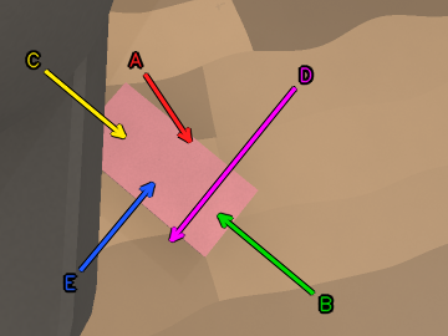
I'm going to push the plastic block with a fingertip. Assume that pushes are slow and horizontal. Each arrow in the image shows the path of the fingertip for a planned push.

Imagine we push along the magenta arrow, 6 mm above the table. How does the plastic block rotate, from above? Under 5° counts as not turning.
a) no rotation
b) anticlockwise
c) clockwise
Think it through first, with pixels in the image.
The push goes from (294, 88) to (171, 239).
In the image, it goes mostly down.
The center of mass is at (163, 169).
The push's line passes right of the center of mass.
Pushing down, right of the center of mass, turns it clockwise.
Answer: c
